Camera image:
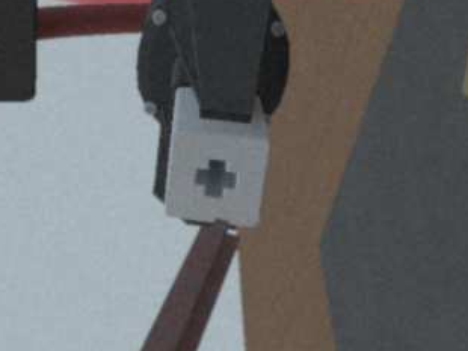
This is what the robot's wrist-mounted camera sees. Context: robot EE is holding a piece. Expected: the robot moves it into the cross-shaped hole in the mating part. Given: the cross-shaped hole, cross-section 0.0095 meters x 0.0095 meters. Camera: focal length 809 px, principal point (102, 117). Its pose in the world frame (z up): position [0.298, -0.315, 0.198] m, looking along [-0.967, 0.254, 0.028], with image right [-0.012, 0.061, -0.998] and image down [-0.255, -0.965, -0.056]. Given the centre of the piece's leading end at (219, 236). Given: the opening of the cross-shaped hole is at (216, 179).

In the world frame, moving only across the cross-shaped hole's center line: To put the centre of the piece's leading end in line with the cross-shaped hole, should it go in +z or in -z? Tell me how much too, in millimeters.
+z, 0.3 mm

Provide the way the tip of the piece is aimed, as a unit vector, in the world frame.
[-0.76, 0.59, -0.29]

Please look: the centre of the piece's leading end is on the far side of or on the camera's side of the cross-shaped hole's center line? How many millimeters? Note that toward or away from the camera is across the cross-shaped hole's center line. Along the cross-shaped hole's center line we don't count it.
far side, 3.4 mm

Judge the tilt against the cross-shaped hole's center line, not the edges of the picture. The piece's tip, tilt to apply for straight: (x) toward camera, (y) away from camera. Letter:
y

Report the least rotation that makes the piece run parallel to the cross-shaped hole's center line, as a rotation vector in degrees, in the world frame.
[7, 11, 5]

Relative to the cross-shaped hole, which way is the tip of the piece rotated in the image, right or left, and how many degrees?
Right, 13.7 degrees

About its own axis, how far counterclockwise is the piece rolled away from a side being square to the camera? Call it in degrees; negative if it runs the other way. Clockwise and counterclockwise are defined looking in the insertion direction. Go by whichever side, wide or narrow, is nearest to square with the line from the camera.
+10.1

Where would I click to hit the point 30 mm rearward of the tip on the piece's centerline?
(183, 318)

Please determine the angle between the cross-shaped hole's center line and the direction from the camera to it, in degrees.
22.1°

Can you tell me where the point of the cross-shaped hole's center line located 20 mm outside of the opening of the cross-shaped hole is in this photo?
(218, 214)

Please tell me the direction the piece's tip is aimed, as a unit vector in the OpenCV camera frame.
[0.34, -0.36, 0.87]

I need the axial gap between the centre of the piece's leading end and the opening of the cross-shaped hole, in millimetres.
23.8 mm

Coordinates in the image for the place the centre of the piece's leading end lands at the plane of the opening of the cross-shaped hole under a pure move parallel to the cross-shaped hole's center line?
(216, 192)

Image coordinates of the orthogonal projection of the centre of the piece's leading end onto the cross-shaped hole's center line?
(218, 221)

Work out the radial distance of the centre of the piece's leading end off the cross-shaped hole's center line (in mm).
3.4 mm

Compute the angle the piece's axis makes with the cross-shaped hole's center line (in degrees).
14.0°
